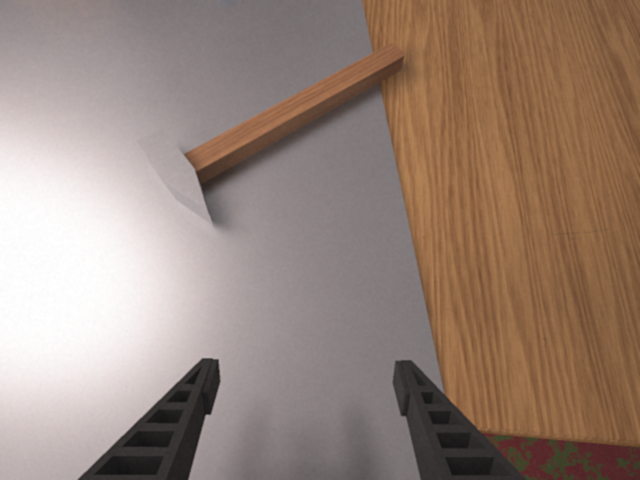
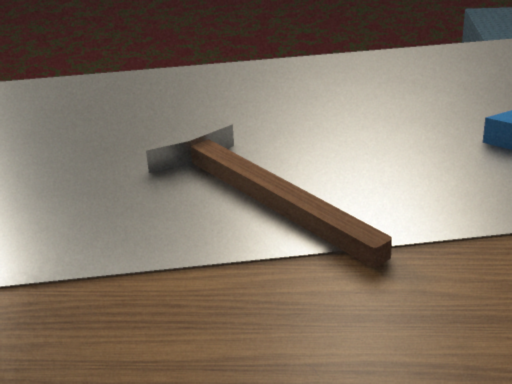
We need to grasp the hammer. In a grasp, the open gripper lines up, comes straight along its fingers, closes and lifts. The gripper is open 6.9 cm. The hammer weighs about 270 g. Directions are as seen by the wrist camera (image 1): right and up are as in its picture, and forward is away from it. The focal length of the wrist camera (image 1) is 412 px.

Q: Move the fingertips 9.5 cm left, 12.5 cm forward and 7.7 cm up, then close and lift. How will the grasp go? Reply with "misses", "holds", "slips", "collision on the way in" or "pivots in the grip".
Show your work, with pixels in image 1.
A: Open fingertips: [127, 202] and [227, 204]
Their height above the table: 1.4 cm
Way in: clear.
The fingers overlap it by 1.2 cm from their tips.
Width at the pads: 1.4 cm
Once gripped, the pads press on it about 15° from head-on.
Weight: about 270 g
Center of mass: [195, 162]
The pads can hold that.
Answer: holds
